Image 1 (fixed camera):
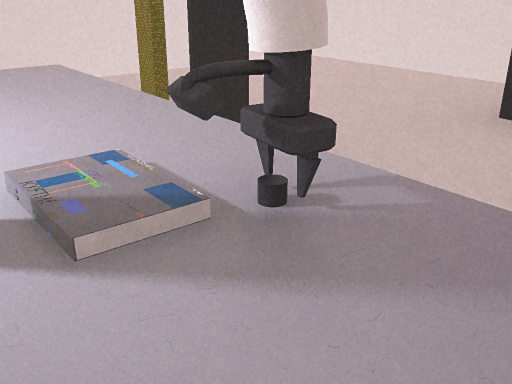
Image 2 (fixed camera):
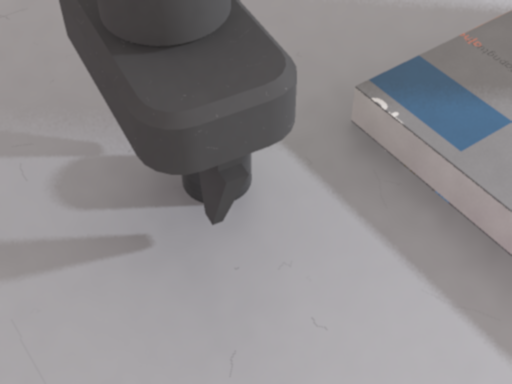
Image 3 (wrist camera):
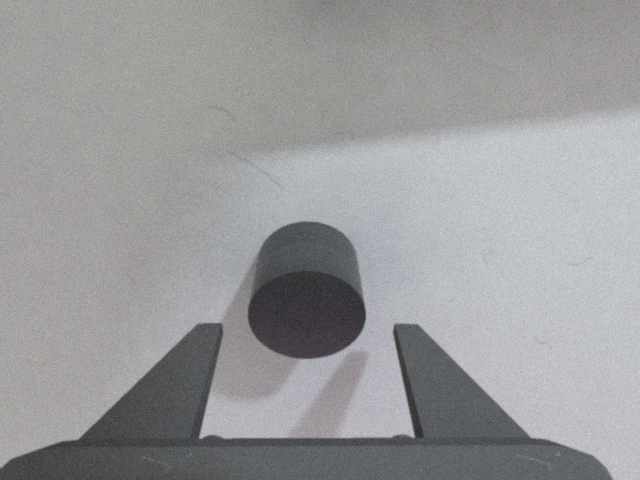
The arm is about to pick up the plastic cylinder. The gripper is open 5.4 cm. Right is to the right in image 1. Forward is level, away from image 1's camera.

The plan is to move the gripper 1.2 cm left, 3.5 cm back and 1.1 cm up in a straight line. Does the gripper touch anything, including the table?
Yes
